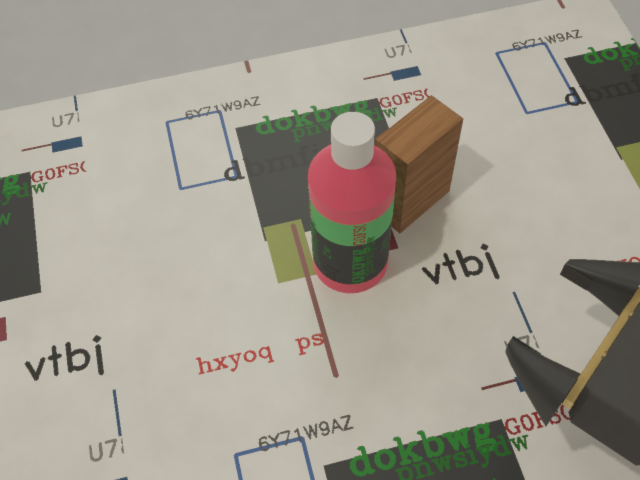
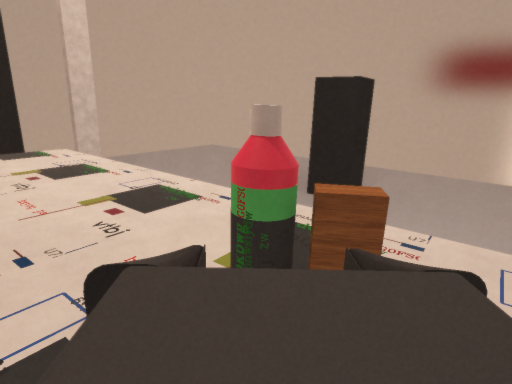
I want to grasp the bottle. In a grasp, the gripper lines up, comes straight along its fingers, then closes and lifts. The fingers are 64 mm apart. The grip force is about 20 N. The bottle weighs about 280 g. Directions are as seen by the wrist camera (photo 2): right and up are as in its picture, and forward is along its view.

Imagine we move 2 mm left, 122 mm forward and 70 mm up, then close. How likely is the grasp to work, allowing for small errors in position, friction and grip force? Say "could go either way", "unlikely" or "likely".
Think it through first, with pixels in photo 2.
Open fingertips: [226, 144] and [302, 146]
Their height above the table: 135 mm
Way in: clear.
The fingers overlap it by 9 mm from their tips.
They meet a corner or a slope.
That's too steep for friction to hold.
Answer: unlikely

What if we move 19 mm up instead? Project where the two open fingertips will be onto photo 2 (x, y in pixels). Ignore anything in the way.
[205, 217] and [344, 220]

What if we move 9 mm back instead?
[202, 261] and [349, 264]

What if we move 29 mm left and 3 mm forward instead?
[144, 256] and [280, 259]

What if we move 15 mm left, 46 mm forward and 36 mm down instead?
[193, 300] and [298, 302]
